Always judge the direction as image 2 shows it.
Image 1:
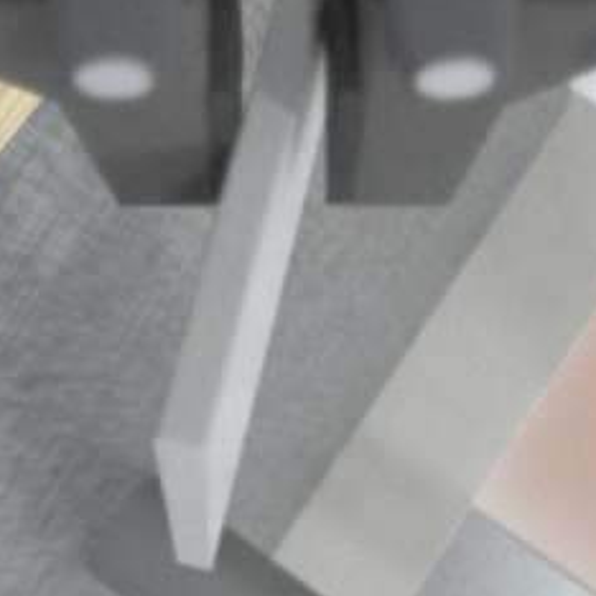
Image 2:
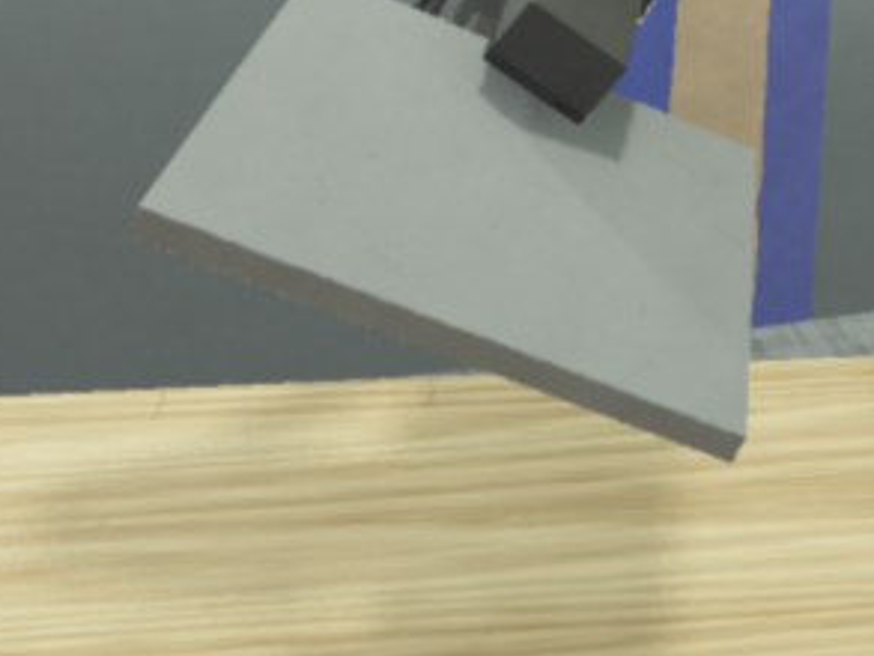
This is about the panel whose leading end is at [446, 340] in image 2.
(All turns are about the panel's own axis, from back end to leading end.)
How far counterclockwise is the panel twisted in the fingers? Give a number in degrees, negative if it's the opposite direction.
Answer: +13
